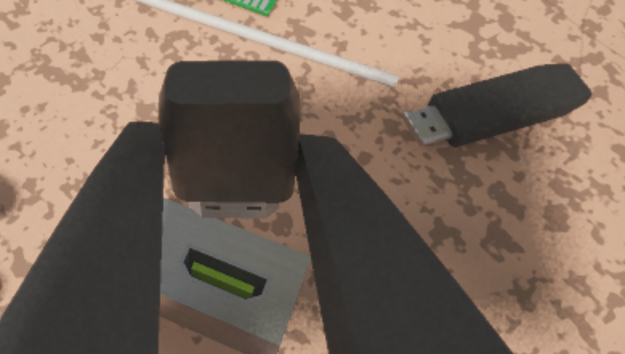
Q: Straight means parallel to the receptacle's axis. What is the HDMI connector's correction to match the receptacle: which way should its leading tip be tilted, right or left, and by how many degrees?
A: Left, 5 degrees

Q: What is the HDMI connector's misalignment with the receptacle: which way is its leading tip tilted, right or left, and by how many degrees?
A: Right, 5 degrees

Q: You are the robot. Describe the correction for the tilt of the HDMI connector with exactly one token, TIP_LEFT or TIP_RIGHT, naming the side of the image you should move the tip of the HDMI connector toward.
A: TIP_LEFT

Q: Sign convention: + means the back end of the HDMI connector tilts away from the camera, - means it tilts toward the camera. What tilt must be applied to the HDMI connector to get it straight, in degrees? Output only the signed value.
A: +7

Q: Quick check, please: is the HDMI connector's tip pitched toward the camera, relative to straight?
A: No

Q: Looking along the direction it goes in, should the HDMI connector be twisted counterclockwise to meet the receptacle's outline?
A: No.

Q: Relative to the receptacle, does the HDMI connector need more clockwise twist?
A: Yes.

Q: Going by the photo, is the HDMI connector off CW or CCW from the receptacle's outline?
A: It's off 20° CCW.

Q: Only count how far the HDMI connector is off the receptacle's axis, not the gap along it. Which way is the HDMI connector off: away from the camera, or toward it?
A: away

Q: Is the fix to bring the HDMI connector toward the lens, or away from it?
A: Toward the lens, 2.5 mm.

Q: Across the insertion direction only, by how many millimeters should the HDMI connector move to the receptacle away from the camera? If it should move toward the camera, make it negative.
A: -2.5 mm
